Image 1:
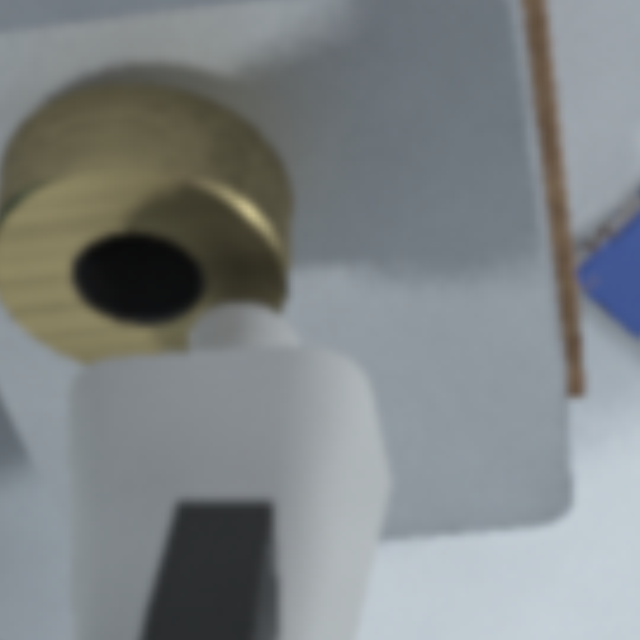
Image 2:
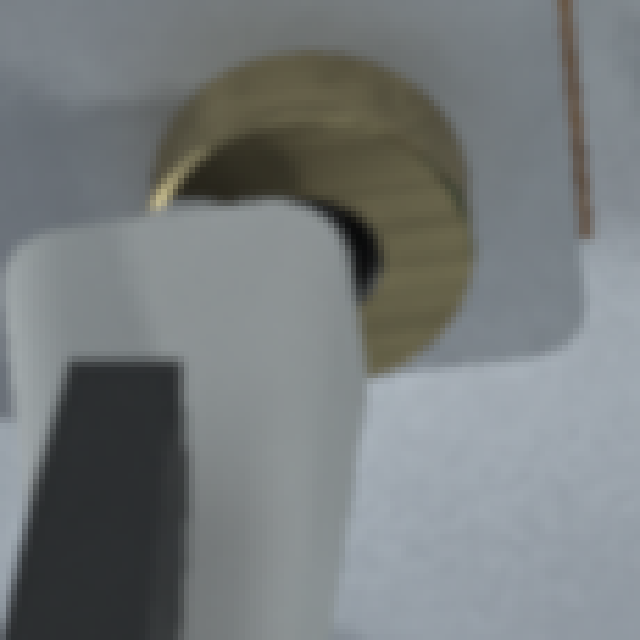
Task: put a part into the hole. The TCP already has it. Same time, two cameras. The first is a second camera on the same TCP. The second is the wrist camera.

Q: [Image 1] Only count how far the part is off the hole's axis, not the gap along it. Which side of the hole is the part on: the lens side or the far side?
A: the far side

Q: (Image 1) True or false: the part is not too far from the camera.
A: False

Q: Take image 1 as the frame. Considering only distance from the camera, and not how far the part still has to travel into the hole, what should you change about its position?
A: Move it closer to the camera

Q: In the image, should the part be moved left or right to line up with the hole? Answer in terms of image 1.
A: Left

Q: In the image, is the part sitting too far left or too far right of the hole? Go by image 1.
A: Right

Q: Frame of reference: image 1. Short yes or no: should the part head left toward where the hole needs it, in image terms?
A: Yes
